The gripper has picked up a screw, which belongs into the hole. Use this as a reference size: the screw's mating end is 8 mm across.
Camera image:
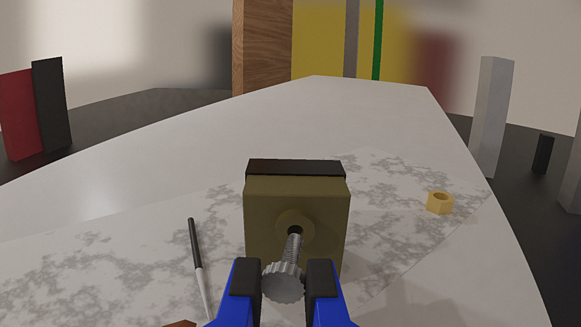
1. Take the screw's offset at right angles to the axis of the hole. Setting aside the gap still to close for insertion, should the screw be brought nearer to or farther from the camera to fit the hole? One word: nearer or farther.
farther

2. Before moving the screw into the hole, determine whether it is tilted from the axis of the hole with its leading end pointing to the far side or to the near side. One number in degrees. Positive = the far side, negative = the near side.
0

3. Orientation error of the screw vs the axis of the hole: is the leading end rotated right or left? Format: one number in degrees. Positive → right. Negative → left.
10

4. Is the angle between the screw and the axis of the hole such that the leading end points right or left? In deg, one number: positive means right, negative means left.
10

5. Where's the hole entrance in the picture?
(295, 231)

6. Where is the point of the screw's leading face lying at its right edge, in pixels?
(303, 239)

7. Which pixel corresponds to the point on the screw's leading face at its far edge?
(295, 245)

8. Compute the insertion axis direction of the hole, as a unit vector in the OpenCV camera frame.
[-0.01, -0.36, 0.93]

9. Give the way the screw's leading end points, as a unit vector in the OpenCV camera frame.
[0.17, -0.36, 0.92]

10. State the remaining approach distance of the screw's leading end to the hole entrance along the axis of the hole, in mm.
11.6 mm

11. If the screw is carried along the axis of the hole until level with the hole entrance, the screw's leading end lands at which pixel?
(295, 226)

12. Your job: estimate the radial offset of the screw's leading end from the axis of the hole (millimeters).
3.2
